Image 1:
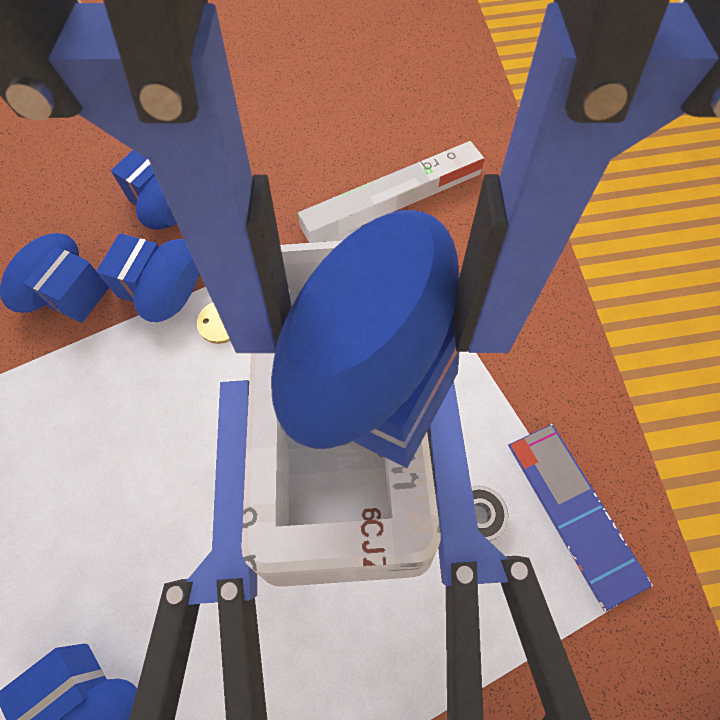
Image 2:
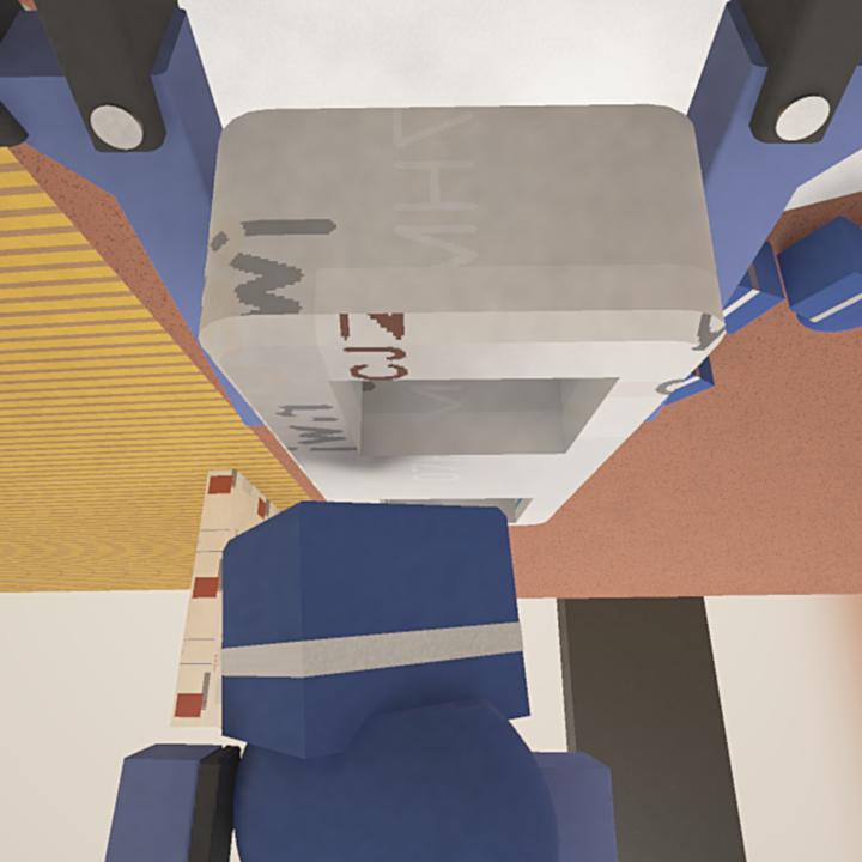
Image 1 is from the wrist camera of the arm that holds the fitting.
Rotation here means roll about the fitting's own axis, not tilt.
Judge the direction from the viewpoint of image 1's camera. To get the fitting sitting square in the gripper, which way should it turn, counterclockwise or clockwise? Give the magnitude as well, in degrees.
29.6° counterclockwise
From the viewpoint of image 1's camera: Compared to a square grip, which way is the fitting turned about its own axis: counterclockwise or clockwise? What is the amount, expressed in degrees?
29.6° clockwise
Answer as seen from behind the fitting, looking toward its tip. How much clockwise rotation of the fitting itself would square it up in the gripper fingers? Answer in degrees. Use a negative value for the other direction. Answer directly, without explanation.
-29.6
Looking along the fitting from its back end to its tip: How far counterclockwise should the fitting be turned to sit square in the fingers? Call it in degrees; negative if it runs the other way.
29.6
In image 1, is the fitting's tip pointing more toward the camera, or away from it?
away
